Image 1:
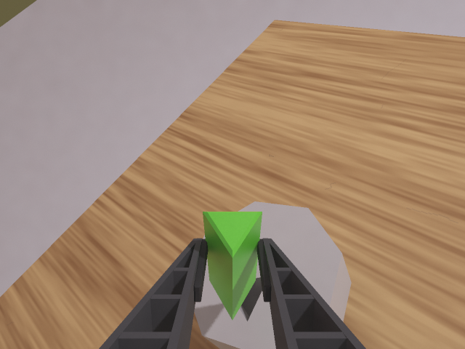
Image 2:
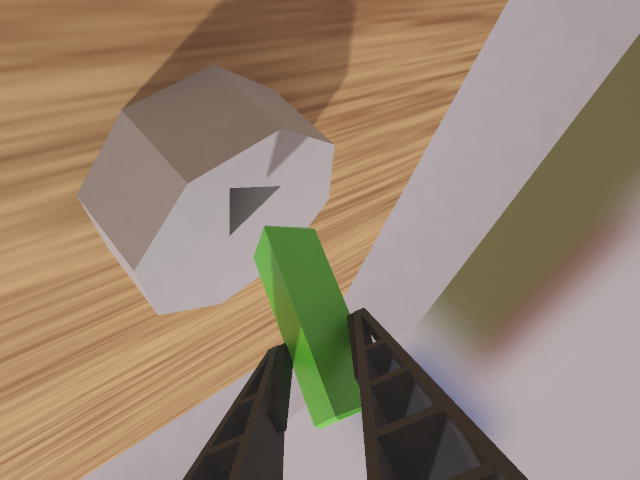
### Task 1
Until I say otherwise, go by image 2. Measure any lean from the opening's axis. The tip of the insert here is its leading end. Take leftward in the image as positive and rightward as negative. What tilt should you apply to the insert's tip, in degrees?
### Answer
21°
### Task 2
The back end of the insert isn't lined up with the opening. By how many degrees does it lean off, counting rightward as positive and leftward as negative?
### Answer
-21°
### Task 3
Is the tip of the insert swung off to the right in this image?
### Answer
Yes.
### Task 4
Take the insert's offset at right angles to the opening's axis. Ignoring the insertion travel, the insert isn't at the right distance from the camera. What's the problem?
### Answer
It's too close to the camera.
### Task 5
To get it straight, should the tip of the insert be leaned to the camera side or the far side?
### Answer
Lean it 2° to the far side.
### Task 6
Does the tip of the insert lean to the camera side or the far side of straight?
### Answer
It leans to the camera side, by 2°.
